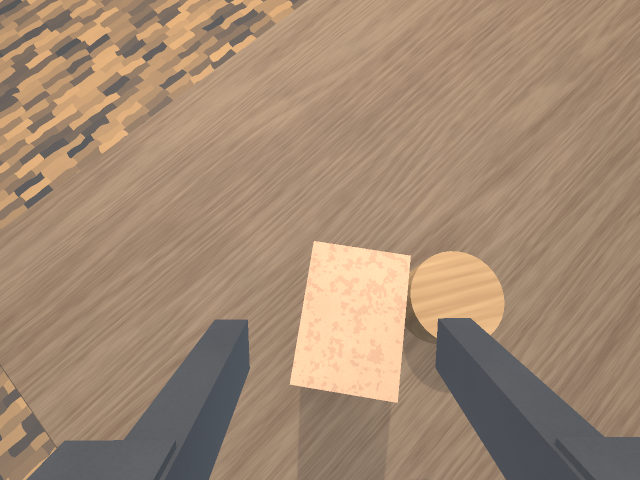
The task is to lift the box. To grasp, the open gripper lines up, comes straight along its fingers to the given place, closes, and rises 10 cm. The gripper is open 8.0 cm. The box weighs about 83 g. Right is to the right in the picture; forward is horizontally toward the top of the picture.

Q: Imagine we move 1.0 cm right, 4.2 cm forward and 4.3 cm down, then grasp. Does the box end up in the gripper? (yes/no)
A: yes

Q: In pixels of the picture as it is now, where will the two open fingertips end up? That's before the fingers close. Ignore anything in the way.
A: (284, 266) and (422, 266)

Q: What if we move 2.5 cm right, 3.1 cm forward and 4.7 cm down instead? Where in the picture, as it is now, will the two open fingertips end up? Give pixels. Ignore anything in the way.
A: (310, 287) and (447, 286)

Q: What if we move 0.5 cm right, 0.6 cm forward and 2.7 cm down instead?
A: (270, 330) and (428, 329)

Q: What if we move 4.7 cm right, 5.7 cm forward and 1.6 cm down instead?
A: (351, 227) and (505, 227)

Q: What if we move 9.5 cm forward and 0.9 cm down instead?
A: (262, 155) and (414, 155)

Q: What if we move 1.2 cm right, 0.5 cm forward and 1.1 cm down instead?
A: (280, 330) and (452, 329)

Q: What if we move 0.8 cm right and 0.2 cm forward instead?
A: (267, 337) and (452, 336)

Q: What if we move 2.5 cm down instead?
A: (259, 342) and (419, 341)
